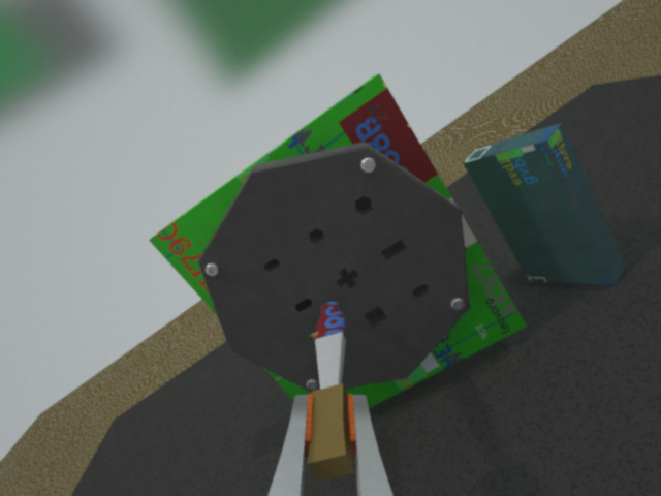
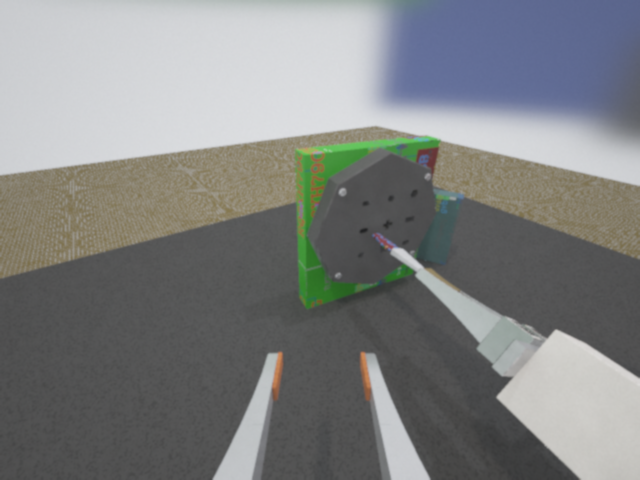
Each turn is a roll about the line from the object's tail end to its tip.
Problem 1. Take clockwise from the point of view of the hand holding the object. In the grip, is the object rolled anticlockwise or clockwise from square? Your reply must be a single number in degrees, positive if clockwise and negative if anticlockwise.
-18

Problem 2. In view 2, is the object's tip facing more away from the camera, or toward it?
away

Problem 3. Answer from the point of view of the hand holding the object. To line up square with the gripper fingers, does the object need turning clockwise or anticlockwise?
clockwise

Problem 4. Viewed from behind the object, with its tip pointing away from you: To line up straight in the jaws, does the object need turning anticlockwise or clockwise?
clockwise
